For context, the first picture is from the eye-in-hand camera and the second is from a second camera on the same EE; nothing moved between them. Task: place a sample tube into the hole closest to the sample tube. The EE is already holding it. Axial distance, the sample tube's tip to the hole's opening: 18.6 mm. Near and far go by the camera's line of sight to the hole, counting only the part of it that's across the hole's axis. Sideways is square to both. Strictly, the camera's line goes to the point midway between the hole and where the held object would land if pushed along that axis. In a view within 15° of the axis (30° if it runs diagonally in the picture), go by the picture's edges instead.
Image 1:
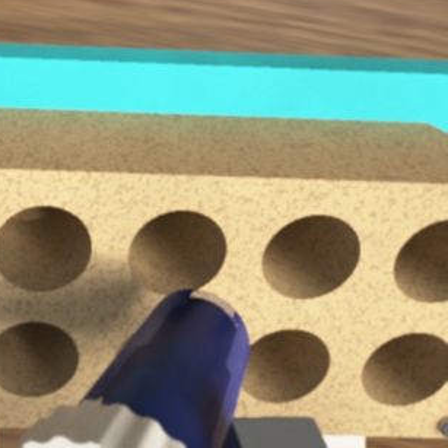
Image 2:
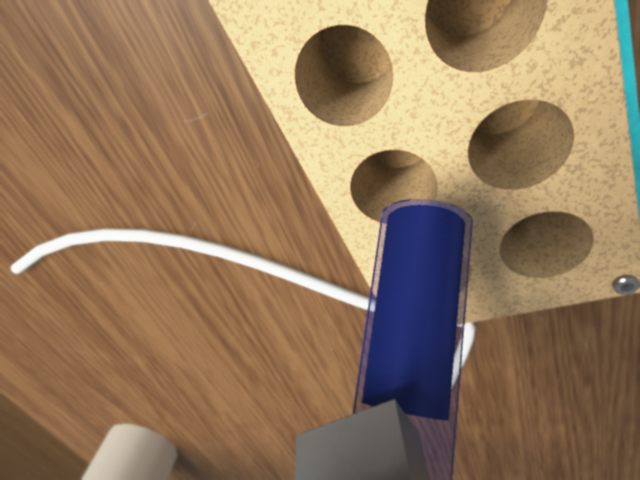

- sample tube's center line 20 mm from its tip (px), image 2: (417, 295)
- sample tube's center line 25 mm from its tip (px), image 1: (178, 376)
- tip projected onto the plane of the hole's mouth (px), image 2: (425, 177)
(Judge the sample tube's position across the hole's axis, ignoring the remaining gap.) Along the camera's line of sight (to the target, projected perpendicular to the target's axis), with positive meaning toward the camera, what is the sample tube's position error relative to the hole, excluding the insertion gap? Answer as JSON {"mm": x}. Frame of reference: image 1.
{"mm": -8}
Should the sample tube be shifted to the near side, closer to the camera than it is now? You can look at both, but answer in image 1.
Yes
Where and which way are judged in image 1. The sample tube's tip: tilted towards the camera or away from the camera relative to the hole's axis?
away
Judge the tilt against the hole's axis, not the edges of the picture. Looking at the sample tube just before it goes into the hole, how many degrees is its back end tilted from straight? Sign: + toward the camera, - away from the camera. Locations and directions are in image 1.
+32°
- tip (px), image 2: (426, 215)
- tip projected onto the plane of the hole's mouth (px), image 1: (173, 286)
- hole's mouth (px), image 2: (392, 189)
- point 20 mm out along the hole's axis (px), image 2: (389, 230)
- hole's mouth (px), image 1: (177, 253)
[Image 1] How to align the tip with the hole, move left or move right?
right
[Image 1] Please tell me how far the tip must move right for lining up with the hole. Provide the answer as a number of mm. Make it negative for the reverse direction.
5
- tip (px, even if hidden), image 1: (198, 336)
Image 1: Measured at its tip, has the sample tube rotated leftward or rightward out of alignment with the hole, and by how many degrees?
Rightward, 15°
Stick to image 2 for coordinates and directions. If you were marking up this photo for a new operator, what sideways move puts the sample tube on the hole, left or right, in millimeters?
Left, 9 mm
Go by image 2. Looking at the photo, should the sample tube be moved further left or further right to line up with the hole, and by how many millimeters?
Further left, 9 mm
